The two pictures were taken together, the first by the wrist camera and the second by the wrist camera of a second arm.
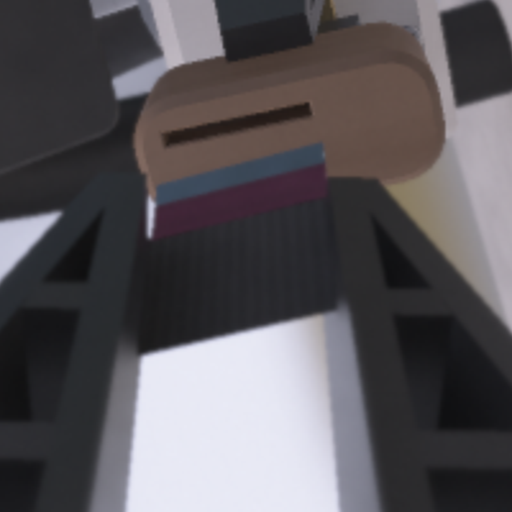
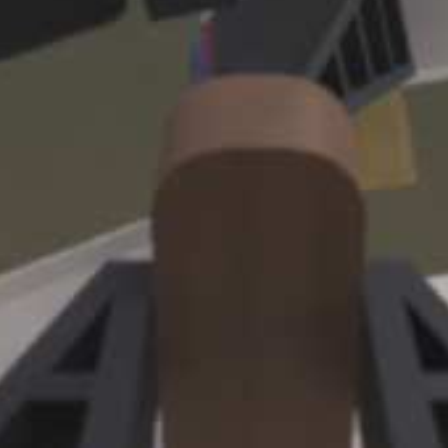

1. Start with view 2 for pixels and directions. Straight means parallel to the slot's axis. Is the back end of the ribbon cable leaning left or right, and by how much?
Right, 10°

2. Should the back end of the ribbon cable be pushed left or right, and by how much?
Left, 10°

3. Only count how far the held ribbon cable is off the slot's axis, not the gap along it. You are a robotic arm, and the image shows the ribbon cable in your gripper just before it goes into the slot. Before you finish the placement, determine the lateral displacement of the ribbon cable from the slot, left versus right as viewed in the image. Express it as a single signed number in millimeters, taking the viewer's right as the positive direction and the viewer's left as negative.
-3.6 mm

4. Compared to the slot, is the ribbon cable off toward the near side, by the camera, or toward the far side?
Toward the far side, 2.7 mm.

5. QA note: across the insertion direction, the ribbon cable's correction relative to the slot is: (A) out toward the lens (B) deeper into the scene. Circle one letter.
A

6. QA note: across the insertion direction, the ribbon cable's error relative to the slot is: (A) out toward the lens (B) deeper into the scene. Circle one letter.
B
